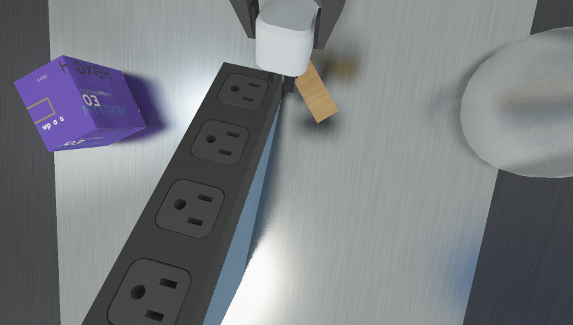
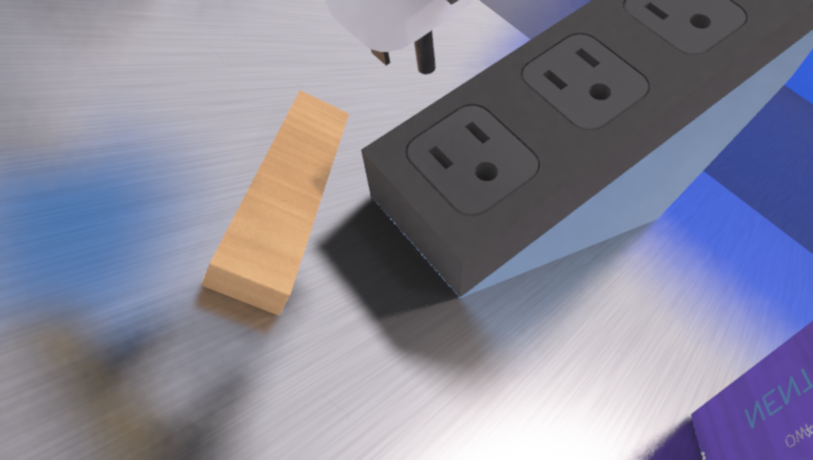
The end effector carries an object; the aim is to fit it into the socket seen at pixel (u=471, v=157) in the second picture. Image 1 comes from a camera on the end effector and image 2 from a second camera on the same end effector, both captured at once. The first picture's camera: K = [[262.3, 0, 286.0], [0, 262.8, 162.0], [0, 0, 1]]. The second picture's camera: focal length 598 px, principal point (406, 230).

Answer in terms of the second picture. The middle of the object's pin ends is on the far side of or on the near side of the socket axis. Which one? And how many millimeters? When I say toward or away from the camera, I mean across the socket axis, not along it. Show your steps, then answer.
The second picture: leading end at (412, 56), socket at (471, 157)
The first picture: leading end at (281, 82), socket at (243, 90)
Let g be the gap along the axis, d the offset away from the second picture's camera, and s the offset to the right in the second picture
s ≈ -15.5 mm
In the second picture it looks 24.8 mm out along the axis: 0.57 g + 0.82 d + 0.07 s = 24.8
In the first picture it looks 2.5 mm out along the axis: 0.7 g - 0.64 d - 0.32 s = 2.5
Solving: g = 15.5 mm, d = 20.8 mm
Answer: Far side, 20.8 mm
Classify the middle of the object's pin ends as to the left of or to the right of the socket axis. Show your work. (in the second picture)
Leading end at (412, 56), socket at (471, 157)
Gap along the axis ≈ 15.5 mm
Pushed straight in, it lands at (414, 96)
Its miss has a component of 56.8 px left
Scale that way ≈ 3.67 px/mm
Offset = 56.8 / 3.67 = 15.5 mm
Answer: Left
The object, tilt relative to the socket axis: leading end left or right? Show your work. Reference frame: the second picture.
Leading end at (412, 56)
10 mm back along its center line: (408, 27)
If it were straight, that would be at (410, 27)
The difference has a component of 2.5 px left
At about 4.09 px/mm, that's 2.5 / 4.09 = 0.6 mm
Its rear end leans asin(0.6 / 10) = 3° that way, so its leading end points right
Answer: Right
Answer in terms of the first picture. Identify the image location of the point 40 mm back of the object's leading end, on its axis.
(289, 15)
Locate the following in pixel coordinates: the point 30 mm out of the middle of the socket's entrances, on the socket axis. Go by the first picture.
(238, 51)
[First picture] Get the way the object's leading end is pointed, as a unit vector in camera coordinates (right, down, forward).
[-0.10, 0.51, 0.86]
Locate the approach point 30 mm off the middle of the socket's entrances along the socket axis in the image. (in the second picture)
(477, 79)
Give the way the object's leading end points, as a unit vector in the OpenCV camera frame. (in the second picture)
[0.11, 0.47, 0.88]
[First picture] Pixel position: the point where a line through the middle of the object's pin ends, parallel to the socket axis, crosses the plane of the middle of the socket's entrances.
(281, 100)
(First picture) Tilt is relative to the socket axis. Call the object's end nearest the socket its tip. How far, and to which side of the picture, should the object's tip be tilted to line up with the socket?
3° to the right
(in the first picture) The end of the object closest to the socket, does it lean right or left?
It leans left.
